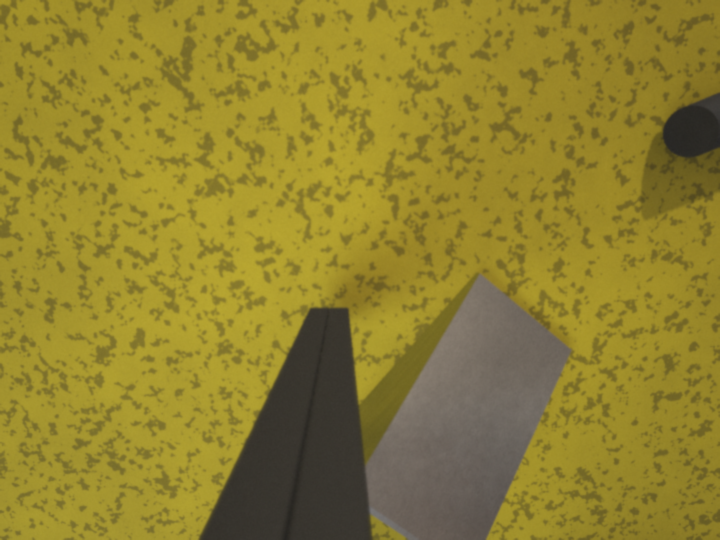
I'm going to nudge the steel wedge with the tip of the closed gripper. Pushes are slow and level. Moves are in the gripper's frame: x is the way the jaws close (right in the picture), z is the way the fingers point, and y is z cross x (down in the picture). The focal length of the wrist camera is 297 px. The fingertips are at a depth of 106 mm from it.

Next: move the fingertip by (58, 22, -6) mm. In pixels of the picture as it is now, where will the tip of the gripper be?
(486, 380)

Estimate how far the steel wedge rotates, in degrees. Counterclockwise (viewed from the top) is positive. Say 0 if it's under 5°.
-43
